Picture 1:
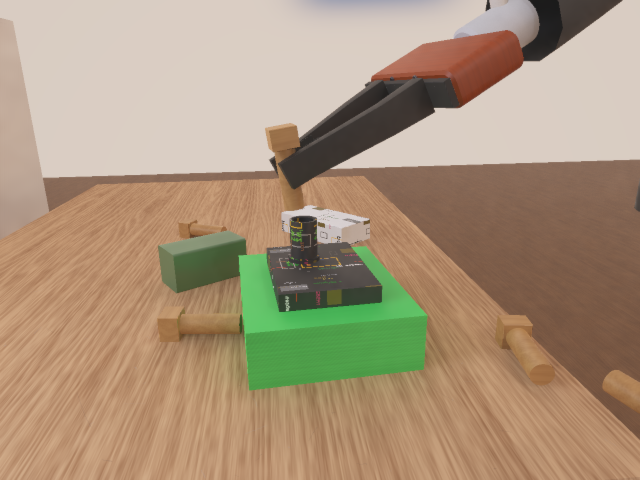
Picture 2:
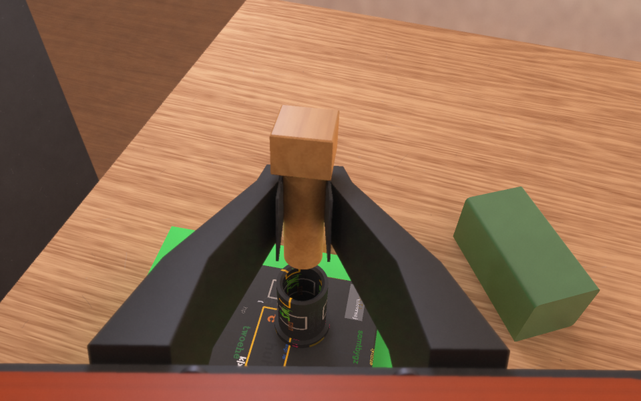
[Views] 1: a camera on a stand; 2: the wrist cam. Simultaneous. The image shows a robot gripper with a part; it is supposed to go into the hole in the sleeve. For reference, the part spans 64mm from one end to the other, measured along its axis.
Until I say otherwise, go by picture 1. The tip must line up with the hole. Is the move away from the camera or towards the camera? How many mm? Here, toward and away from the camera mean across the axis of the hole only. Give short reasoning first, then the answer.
Picture 1: tip at [294, 207], hole at [303, 219]
Picture 2: tip at [303, 255], hole at [302, 282]
Let g be the gap along the axis, d the offset away from picture 1's camera, and s the offset to the right in picture 1
s ≈ -6.4 mm
In picture 1 it looks 9.0 mm out along the axis: 0.96 g + 0.27 d = 9.0
In picture 2 it looks 0.3 mm across the axis (right is positive): 0.94 d - 0.35 s = 0.3
Solving: g = 10.0 mm, d = -2.1 mm
So: Away, 2.1 mm
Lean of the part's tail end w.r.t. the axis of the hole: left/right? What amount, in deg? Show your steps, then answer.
Tip at [294, 207]
50 mm back along its center line: [283, 145]
If it were straight, that would be at [293, 143]
The difference has a component of 9.4 px left
At about 1.32 px/mm, that's 9.4 / 1.32 = 7.1 mm
Its tail end leans asin(7.1 / 50) = 8° that way, so its tip points right
So: Left, 8 degrees
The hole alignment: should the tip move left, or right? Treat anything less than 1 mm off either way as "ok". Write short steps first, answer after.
Tip at [294, 207], hole at [303, 219]
Gap along the axis ≈ 10.0 mm
Pushed straight in, it lands at [295, 219]
Its miss has a component of 8.0 px left
Scale that way ≈ 1.25 px/mm
Offset = 8.0 / 1.25 = 6.4 mm
So: Right
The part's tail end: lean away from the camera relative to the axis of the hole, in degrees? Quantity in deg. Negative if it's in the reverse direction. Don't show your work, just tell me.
-2
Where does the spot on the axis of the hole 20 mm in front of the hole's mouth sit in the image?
[302, 194]
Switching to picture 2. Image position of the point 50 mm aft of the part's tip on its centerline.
[305, 155]
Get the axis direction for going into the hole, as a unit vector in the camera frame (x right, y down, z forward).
[-0.03, 0.67, 0.74]
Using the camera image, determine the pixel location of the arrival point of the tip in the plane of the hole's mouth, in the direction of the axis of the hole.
[303, 269]
